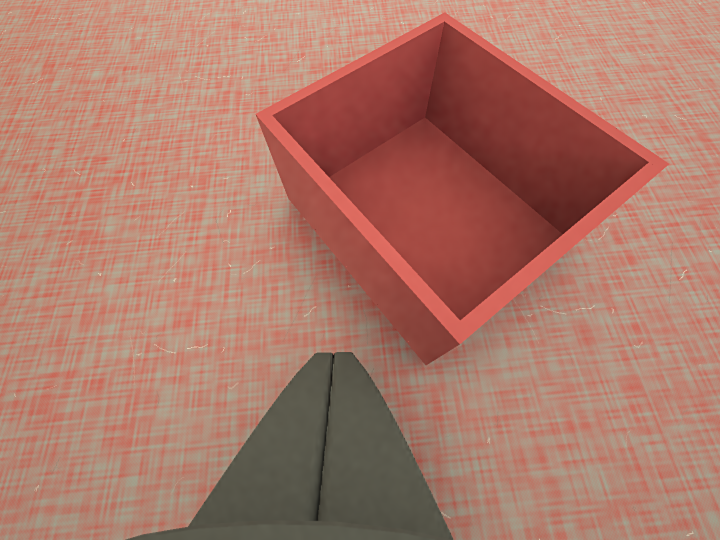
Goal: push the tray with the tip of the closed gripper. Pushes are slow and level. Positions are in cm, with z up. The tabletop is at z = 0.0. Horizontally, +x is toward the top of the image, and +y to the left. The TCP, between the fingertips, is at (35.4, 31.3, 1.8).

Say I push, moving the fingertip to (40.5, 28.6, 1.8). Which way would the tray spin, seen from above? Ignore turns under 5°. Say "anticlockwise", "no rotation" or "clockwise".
no rotation

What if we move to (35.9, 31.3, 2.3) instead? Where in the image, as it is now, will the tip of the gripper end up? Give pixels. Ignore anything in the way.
(333, 344)
